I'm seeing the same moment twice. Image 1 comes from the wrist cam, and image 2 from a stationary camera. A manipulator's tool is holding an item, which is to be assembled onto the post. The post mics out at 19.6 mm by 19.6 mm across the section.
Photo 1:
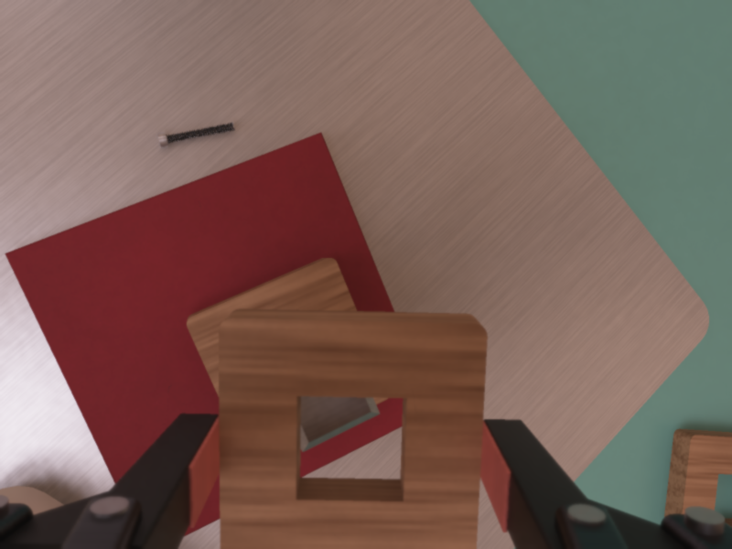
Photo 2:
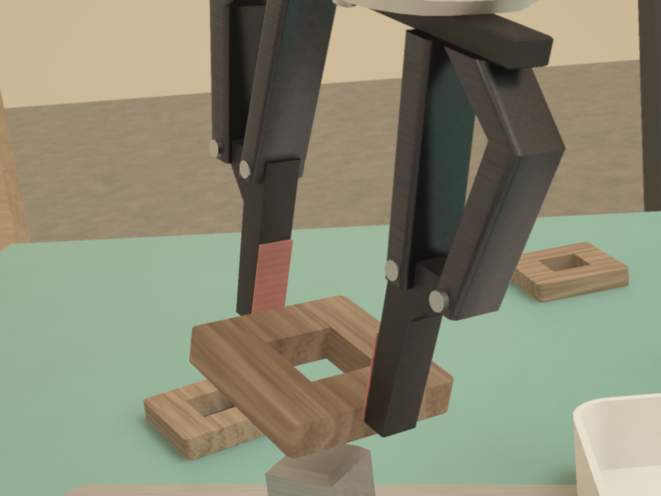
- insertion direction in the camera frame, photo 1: [-0.25, -0.02, 0.97]
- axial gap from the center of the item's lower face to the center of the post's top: 18 mm

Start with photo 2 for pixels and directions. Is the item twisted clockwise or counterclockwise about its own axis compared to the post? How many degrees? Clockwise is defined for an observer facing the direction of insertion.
clockwise, 23°

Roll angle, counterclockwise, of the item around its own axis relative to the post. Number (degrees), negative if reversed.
-23

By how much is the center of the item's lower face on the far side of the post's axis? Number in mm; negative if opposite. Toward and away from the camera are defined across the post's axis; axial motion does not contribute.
3

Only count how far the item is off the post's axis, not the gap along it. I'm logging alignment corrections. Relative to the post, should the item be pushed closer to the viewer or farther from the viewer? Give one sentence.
It should be pushed closer to the viewer.

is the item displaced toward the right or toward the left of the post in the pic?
toward the right
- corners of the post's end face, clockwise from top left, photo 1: (281, 379), (345, 349), (371, 411), (308, 442)
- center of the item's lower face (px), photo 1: (351, 430)
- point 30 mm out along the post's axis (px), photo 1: (358, 429)

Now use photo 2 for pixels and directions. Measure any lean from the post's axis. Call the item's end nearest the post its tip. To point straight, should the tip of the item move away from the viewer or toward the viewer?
toward

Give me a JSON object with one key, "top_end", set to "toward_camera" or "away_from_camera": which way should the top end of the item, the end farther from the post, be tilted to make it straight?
{"top_end": "away_from_camera"}
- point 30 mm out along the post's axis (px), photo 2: (303, 346)
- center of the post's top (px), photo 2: (317, 455)
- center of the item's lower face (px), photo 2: (316, 385)
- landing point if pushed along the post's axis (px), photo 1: (333, 410)
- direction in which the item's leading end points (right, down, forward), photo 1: [-0.01, -0.14, 0.99]
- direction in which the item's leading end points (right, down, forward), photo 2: [-0.13, 0.90, 0.41]
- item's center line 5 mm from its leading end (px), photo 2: (319, 368)
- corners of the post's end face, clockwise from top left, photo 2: (274, 464), (307, 436), (359, 446), (327, 474)
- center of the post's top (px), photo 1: (327, 395)
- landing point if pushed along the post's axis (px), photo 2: (324, 448)
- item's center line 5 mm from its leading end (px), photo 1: (351, 440)

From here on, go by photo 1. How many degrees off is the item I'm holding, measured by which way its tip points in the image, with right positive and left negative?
13°
